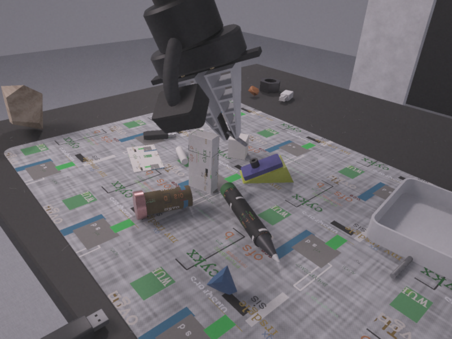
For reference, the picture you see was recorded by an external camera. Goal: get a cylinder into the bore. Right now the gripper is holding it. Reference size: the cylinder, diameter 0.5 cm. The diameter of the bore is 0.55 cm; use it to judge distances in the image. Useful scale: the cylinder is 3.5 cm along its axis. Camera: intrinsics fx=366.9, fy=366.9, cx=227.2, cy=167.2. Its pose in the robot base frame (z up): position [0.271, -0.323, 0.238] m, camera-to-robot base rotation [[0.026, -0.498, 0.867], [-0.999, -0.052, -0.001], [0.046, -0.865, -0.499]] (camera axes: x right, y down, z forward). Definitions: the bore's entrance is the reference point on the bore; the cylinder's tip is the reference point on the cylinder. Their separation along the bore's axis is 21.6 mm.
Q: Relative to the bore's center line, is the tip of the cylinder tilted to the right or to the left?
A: right
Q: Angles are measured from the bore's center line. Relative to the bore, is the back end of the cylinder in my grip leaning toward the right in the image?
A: No
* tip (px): x=246, y=144
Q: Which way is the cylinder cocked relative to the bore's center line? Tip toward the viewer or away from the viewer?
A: away
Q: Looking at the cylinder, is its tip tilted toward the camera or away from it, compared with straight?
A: away
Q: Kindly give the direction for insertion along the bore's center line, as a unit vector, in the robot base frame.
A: [0.06, -0.39, -0.92]
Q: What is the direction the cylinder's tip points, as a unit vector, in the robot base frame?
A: [0.32, -0.70, -0.64]
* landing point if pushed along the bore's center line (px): x=251, y=159
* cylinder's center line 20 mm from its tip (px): x=235, y=136
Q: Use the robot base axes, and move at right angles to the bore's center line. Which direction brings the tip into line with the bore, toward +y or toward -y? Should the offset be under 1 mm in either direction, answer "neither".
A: -y
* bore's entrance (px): x=253, y=160
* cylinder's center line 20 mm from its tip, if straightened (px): x=240, y=131
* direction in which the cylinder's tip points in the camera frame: [0.67, 0.43, 0.60]
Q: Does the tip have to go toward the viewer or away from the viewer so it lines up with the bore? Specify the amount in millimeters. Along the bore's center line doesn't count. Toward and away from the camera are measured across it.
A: Hard to tell from this view: somewhere between 7 mm toward and 3 mm away. I'd look again from closer, or from another side.
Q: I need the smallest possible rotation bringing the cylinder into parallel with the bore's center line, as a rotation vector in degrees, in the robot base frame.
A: [23, 15, -5]
